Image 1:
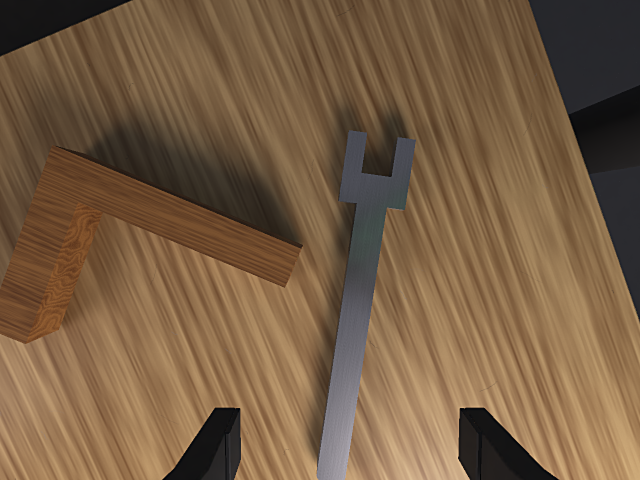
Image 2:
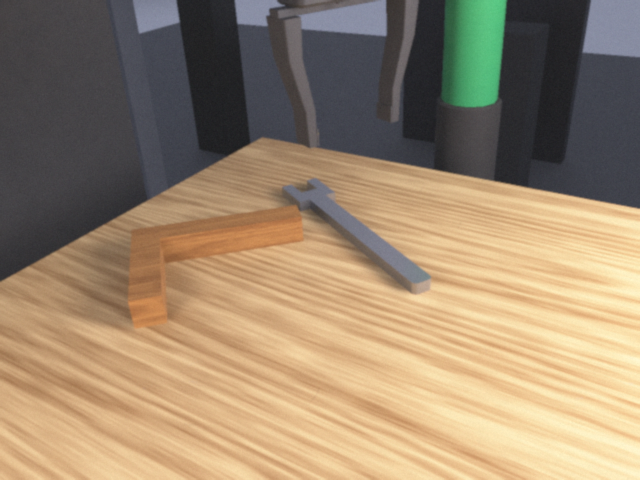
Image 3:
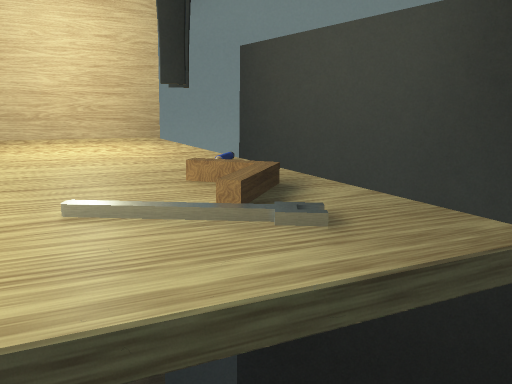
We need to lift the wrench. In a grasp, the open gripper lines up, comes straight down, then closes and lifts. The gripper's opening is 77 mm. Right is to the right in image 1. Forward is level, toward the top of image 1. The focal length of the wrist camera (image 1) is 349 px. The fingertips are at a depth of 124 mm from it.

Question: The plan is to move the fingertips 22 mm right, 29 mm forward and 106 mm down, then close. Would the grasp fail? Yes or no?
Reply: No

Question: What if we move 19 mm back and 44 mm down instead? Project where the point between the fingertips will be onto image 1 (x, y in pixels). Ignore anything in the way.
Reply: (341, 414)

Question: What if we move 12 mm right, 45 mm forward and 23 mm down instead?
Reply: (374, 293)

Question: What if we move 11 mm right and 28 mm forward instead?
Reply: (382, 357)

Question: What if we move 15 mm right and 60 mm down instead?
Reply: (368, 362)
